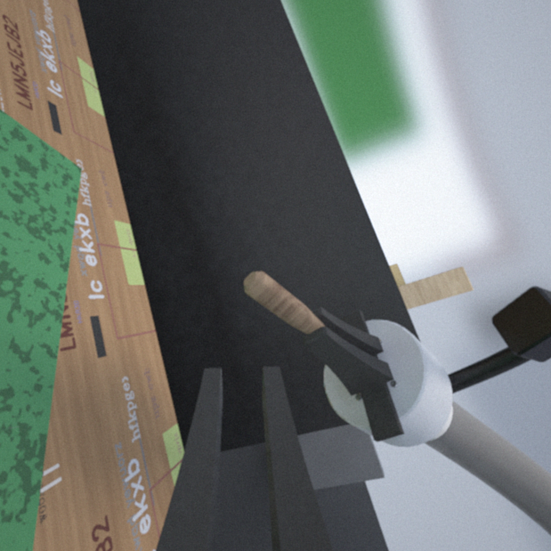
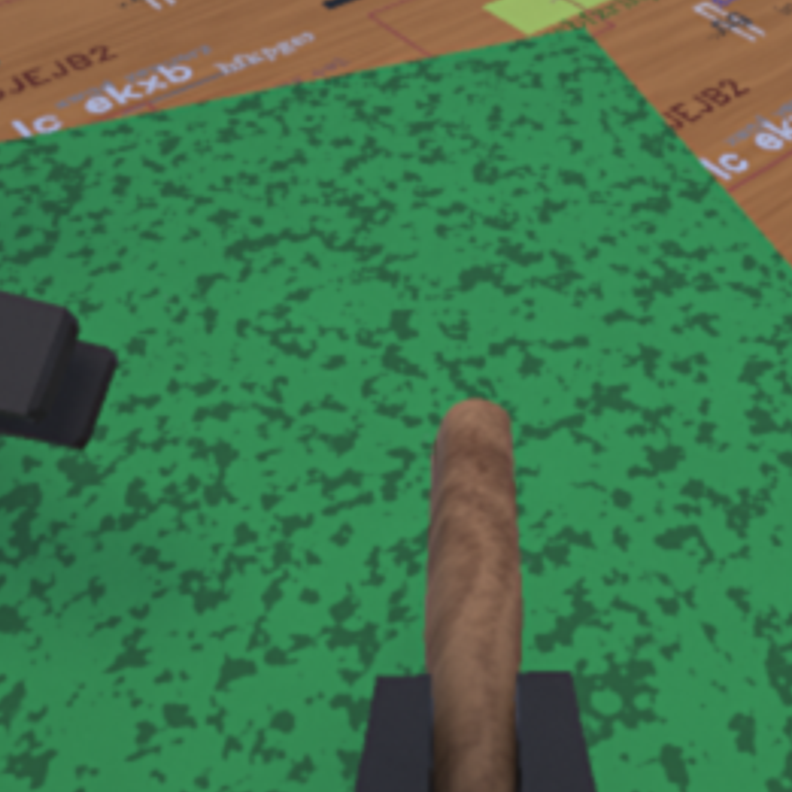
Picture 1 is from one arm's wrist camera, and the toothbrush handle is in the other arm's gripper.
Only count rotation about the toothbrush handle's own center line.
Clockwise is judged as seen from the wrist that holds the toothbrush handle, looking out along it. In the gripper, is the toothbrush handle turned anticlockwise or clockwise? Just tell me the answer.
Clockwise
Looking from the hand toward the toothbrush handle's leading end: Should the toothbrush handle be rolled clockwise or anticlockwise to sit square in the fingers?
Anticlockwise
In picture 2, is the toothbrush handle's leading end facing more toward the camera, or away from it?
Away
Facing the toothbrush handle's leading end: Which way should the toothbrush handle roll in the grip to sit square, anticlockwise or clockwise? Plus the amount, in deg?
Clockwise, 19 deg
